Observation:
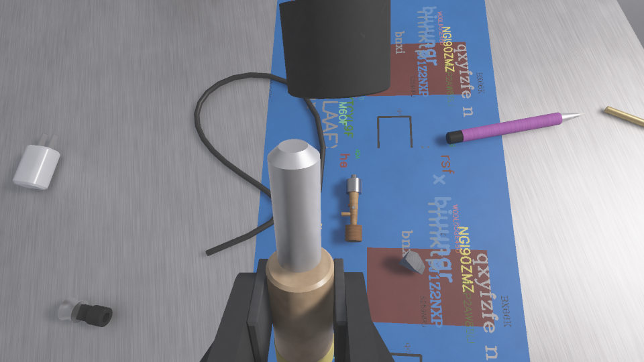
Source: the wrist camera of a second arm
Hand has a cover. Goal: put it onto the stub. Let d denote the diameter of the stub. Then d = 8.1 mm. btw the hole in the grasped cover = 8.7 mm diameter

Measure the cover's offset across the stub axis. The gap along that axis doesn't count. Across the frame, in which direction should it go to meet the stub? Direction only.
left
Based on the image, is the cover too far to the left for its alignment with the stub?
No
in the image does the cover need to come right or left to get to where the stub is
left
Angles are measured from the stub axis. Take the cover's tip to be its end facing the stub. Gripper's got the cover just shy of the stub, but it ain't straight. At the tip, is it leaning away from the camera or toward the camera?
Toward
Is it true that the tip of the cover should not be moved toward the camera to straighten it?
Yes
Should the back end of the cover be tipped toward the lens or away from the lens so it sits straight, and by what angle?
Toward the lens, 10°
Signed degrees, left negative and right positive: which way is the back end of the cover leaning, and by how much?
-3°
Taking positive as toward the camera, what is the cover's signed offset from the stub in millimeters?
-11.1 mm
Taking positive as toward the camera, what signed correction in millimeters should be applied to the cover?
+11.1 mm
